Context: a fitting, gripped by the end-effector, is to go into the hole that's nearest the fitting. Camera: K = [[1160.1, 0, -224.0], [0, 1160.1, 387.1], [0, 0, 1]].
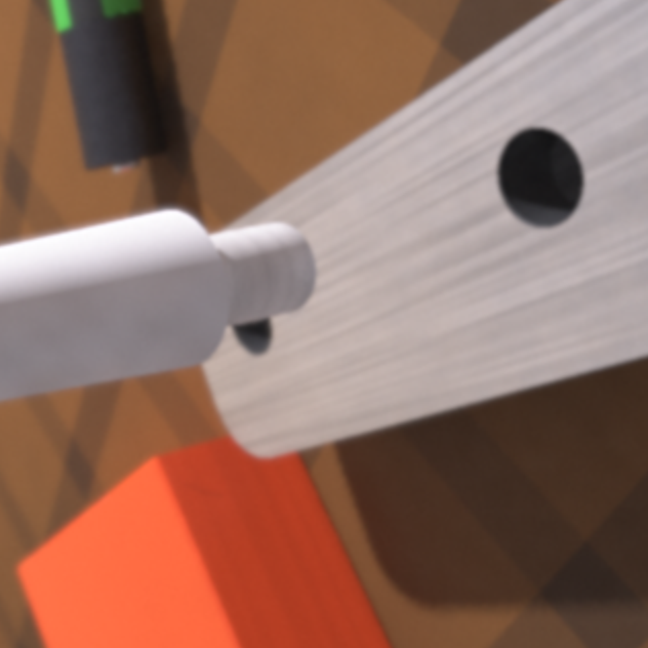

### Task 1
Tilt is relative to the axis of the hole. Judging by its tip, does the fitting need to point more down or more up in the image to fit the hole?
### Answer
up
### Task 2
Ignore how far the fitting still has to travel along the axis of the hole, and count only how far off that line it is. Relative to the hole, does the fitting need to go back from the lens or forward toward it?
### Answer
Back from the lens, 1.1 mm.
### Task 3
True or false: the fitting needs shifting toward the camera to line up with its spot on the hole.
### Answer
False
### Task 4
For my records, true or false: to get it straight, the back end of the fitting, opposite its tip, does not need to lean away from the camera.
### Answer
False
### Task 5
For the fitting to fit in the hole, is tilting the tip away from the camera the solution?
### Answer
No
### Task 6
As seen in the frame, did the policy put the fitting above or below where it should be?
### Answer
Below
